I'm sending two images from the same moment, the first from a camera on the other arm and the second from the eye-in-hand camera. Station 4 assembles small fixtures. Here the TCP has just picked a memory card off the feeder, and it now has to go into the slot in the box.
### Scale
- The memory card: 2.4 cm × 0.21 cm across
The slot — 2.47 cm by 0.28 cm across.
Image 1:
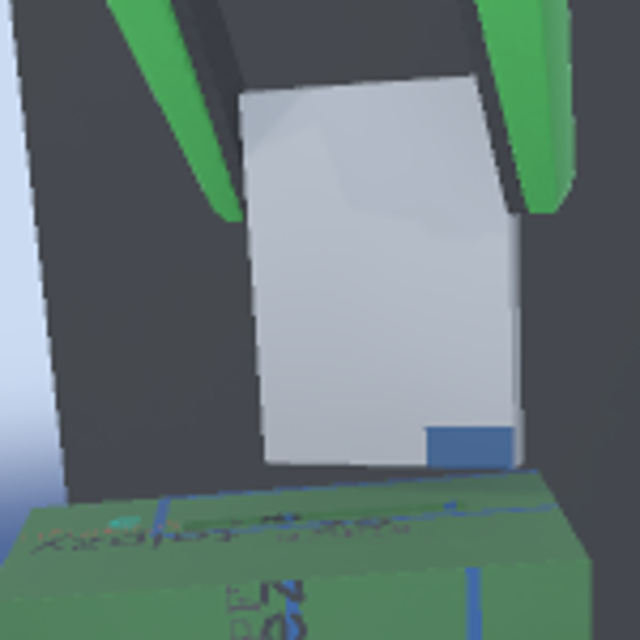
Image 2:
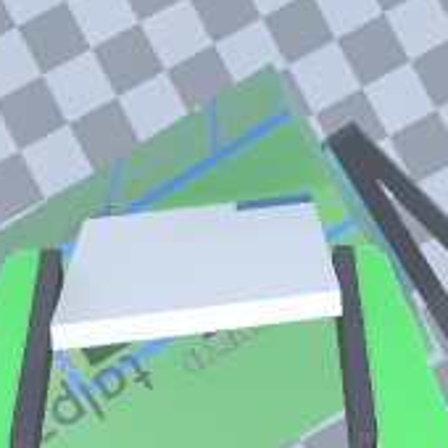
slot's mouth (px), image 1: (324, 515)
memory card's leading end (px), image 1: (390, 464)
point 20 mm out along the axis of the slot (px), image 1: (309, 278)
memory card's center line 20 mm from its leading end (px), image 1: (379, 232)
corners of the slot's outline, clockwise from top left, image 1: (183, 522), (465, 501), (468, 508), (182, 529)
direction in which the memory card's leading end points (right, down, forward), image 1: [0.08, 0.92, 0.38]
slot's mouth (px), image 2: (184, 294)
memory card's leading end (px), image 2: (199, 215)
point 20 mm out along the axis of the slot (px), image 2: (181, 366)
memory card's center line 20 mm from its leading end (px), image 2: (198, 275)
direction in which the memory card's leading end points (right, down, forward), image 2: [-0.10, -0.04, 0.99]
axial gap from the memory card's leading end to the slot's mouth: 2.5 mm
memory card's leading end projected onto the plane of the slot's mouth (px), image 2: (199, 209)
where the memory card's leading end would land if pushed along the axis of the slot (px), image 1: (391, 491)

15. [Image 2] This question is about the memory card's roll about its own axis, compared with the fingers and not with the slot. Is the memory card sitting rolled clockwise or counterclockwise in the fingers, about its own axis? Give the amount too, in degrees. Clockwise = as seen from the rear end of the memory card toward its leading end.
6.3° counterclockwise

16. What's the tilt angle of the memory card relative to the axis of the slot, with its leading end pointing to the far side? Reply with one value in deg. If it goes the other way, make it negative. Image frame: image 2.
0.0

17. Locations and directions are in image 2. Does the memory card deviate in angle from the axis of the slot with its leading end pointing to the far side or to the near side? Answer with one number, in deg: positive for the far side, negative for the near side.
0.0

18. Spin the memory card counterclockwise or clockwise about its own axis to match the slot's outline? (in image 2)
counterclockwise

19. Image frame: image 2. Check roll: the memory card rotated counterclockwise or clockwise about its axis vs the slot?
clockwise

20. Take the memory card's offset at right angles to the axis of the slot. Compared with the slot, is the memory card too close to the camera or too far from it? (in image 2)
Too close

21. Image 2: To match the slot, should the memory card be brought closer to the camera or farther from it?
Farther

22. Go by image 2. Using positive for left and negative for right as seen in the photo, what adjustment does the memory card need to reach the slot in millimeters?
+1.3 mm

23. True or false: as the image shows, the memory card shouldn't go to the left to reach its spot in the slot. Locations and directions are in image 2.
False

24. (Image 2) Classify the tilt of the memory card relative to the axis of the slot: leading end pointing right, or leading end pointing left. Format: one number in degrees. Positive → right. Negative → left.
0.0
